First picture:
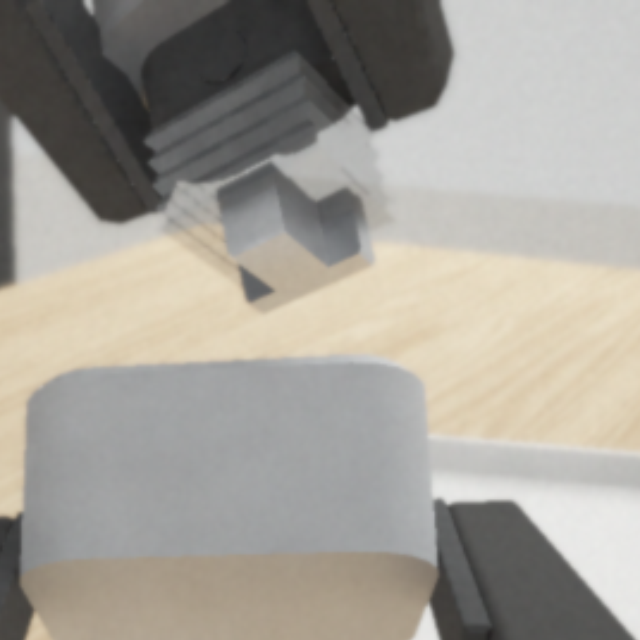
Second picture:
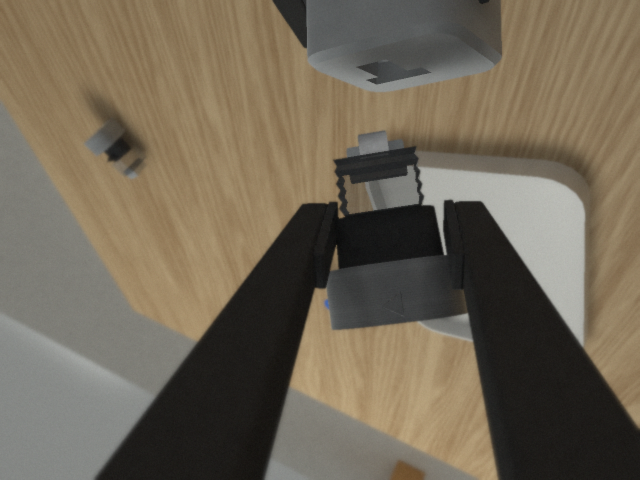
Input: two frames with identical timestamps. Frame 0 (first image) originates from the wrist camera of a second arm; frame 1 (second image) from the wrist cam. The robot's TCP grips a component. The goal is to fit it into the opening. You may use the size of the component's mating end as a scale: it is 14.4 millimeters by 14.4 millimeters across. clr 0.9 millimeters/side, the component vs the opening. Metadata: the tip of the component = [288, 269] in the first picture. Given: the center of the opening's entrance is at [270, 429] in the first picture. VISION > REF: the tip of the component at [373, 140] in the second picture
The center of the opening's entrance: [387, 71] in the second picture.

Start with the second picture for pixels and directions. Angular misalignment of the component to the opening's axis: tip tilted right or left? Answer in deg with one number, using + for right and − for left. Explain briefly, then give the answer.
Tip at [373, 140]
30 mm back along its center line: [390, 260]
If it were straight, that would be at [375, 262]
The difference has a component of 14.9 px right
At about 4.14 px/mm, that's 14.9 / 4.14 = 3.6 mm
Its back end leans asin(3.6 / 30) = 7° that way, so its tip points left
So: -7

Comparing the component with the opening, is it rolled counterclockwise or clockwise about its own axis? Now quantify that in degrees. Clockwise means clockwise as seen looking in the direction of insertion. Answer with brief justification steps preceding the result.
Across its tip, its midline runs from [345, 144] to [401, 135]
Matched to the opening, that would run from [350, 147] to [397, 132]
So it's rolled about 28° clockwise
So: Clockwise, 28°

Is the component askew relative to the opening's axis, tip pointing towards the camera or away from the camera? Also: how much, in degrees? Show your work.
If it were straight, the component would be seen about 79° from end-on
It's seen about 75° from end-on
Its back end leans 79 - 75 = 4° towards the camera, so its tip points away from the camera
So: Away, 4°

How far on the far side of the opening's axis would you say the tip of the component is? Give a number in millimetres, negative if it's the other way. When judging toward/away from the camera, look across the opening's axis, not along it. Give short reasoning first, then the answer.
The second picture: tip at [373, 140], opening at [387, 71]
The first picture: tip at [288, 269], opening at [270, 429]
Let g be the gap along the axis, d the offset away from the second picture's camera, and s the offset to the right in the second picture
s ≈ -3.8 mm
In the second picture it looks 16.0 mm out along the axis: 0.96 g + 0.29 d = 16.0
In the first picture it looks 17.3 mm out along the axis: 0.91 g - 0.36 d - 0.2 s = 17.3
Solving: g = 17.3 mm, d = -2.2 mm
So: -2.2

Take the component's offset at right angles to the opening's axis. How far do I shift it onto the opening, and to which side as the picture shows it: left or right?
3.8 mm to the right

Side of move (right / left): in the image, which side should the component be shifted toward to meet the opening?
Right
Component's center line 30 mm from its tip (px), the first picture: [242, 45]
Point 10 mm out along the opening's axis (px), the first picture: [268, 346]
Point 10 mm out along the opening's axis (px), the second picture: [388, 111]
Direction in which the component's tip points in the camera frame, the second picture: [-0.13, -0.99, 0.11]
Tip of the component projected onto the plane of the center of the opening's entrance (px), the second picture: [372, 69]
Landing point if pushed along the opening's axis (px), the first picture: [293, 414]
